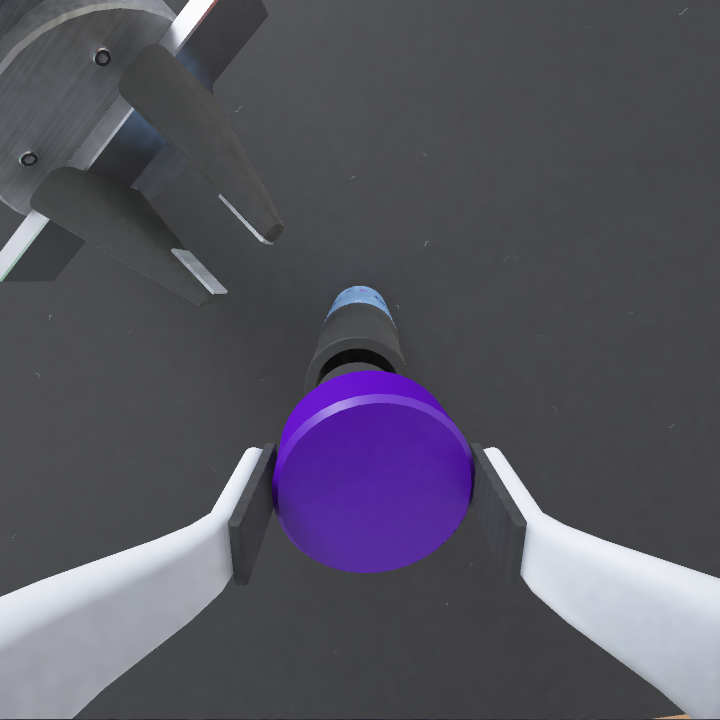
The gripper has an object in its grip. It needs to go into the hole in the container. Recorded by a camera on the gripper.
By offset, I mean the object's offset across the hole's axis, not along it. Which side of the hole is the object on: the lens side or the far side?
the lens side
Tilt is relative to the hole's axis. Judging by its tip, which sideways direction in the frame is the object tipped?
Left
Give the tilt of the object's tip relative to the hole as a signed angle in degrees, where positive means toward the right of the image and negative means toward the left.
-5°
